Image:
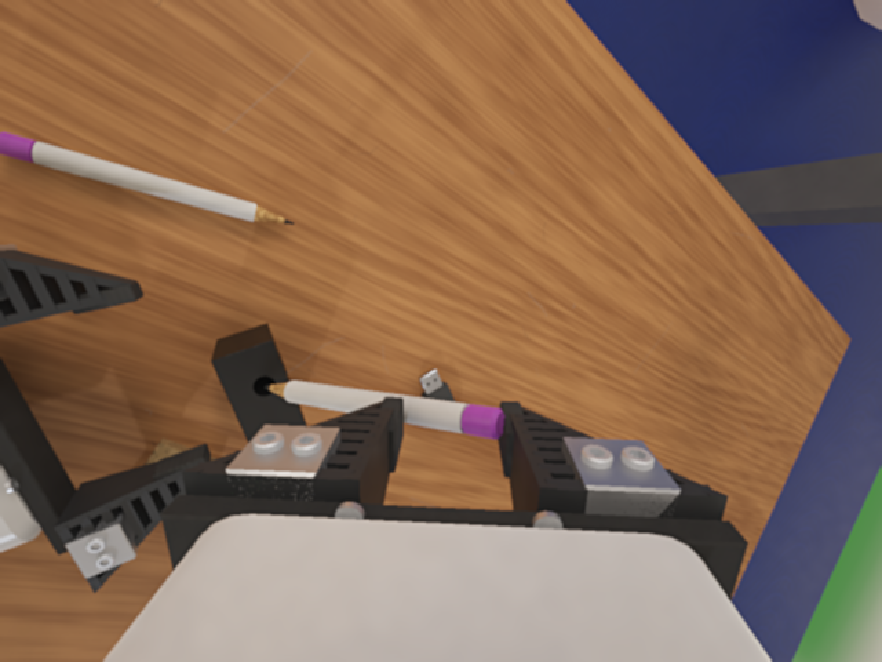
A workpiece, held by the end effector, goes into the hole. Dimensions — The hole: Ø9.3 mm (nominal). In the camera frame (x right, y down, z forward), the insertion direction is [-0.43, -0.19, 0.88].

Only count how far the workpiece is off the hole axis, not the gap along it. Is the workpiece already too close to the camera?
Yes

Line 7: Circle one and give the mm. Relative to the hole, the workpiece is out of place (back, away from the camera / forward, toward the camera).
Forward, toward the camera, 1.6 mm

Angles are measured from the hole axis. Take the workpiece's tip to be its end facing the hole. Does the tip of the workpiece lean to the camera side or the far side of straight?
It leans to the far side, by 5°.

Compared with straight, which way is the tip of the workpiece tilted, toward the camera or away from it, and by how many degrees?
Away from the camera, 5°

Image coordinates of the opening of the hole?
[264, 386]

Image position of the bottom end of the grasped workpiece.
[265, 387]

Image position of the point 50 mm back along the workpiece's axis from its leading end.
[351, 400]

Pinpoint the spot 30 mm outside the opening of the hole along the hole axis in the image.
[268, 411]

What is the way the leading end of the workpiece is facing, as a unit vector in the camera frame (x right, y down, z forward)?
[-0.84, -0.02, 0.54]

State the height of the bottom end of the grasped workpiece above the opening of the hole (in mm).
6.1 mm

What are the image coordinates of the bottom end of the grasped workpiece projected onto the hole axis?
[265, 390]

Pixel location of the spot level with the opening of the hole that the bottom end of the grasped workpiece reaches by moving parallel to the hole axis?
[265, 382]
